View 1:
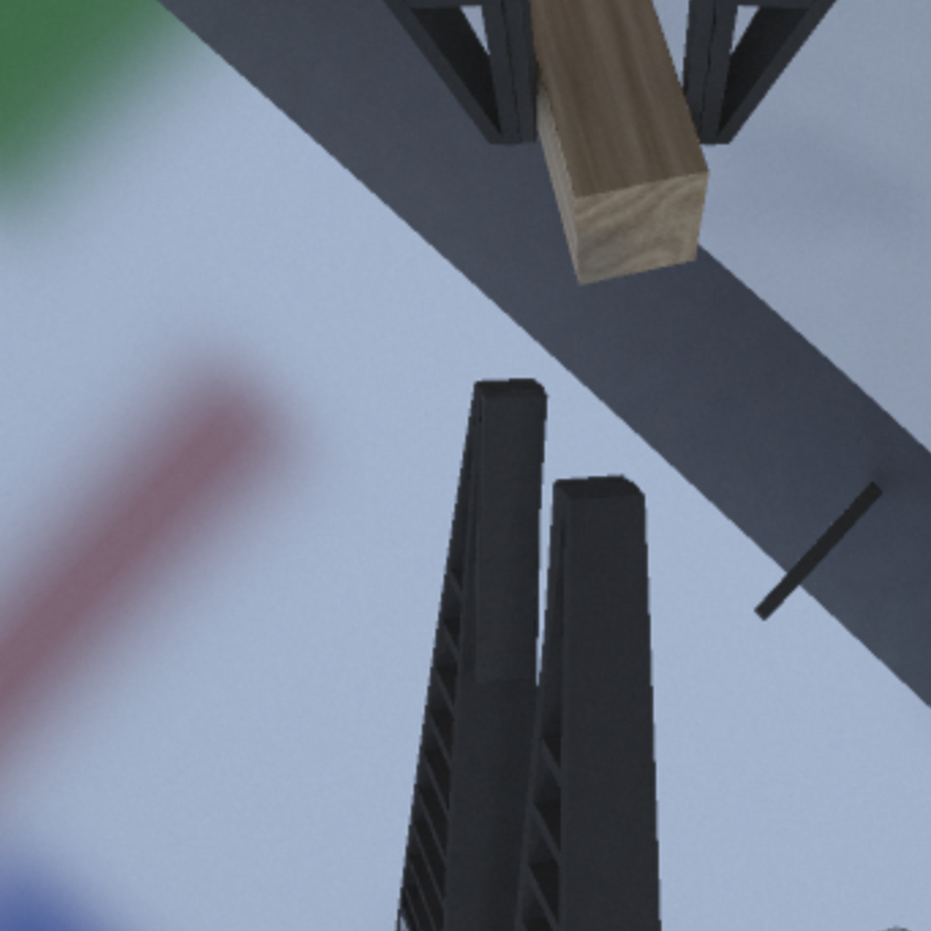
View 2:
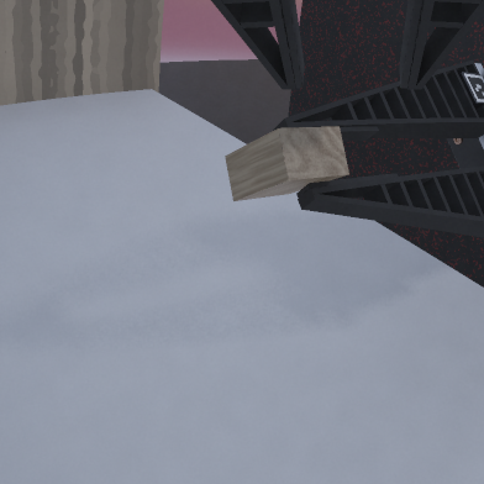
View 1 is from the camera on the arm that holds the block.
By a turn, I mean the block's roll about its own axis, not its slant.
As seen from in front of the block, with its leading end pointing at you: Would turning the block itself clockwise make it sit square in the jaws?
no
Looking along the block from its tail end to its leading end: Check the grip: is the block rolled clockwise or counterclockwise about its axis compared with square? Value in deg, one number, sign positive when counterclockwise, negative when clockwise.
14
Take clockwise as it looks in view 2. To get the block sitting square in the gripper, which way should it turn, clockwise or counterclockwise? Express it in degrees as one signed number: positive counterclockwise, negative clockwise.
14
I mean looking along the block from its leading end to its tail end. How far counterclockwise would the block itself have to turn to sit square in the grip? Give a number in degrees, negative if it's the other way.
14
